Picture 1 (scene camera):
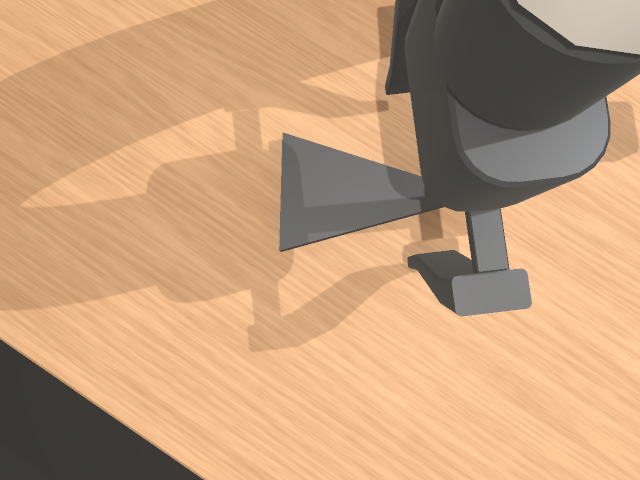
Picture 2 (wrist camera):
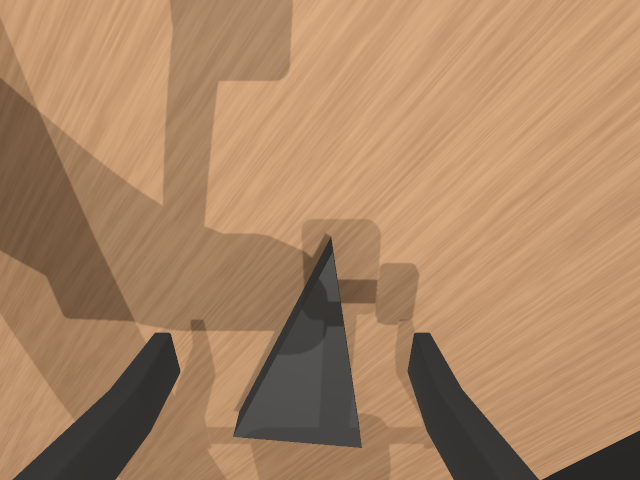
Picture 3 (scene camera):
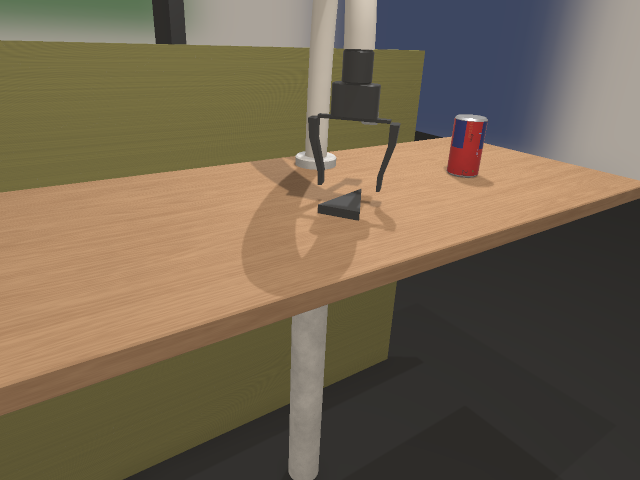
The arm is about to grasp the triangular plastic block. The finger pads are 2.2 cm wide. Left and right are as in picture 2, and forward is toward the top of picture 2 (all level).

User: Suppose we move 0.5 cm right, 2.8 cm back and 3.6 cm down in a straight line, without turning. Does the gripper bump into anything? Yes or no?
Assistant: Yes
